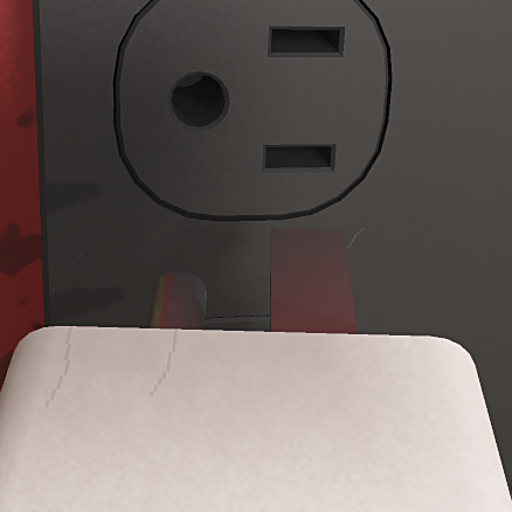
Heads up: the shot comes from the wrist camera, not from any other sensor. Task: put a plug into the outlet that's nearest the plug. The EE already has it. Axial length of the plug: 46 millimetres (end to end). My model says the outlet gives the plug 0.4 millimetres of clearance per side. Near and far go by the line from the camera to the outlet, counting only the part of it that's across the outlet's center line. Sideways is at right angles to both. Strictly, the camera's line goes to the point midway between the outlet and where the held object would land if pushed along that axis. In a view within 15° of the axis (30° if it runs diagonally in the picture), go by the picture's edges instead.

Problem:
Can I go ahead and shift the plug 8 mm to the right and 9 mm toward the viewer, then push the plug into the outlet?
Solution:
No. Swing the plug's tail end 13° to the right and 6° toward the viewer, pivoting on its tip. Then make that move, and slide it straight in.
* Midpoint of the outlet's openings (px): (254, 101)
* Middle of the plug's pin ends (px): (245, 290)
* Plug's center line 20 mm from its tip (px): (241, 456)
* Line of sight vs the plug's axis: 37°
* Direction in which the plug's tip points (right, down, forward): [0.02, -0.52, 0.85]
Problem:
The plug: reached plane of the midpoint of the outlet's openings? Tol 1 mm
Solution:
No
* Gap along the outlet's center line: 20 mm
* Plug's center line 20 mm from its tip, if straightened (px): (288, 416)
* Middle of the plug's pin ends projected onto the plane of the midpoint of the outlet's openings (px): (217, 207)
